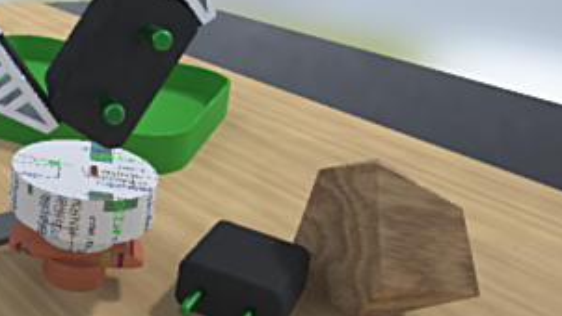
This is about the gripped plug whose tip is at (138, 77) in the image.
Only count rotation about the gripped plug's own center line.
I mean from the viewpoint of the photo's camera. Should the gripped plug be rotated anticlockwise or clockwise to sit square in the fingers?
Clockwise
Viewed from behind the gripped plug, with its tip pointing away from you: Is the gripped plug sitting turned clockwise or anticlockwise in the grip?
Clockwise
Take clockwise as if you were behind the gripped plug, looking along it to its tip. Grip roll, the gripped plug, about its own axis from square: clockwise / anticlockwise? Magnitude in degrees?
Clockwise, 22 deg
